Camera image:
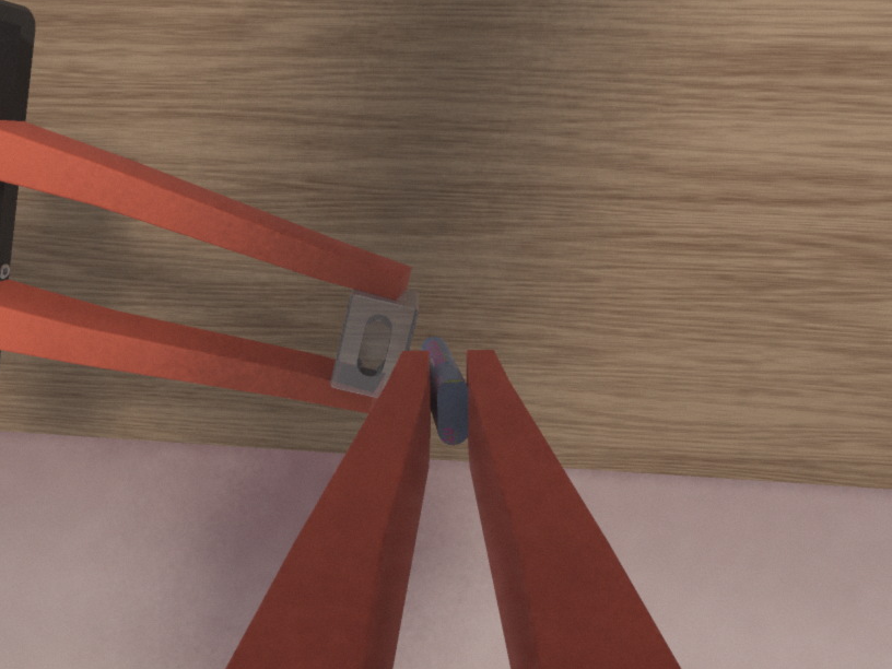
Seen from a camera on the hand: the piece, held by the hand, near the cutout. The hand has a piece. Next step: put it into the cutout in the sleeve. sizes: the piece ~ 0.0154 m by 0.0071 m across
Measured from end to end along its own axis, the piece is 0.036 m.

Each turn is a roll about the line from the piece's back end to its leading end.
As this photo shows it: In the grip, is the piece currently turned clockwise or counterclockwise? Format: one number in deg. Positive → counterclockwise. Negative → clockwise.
0.1
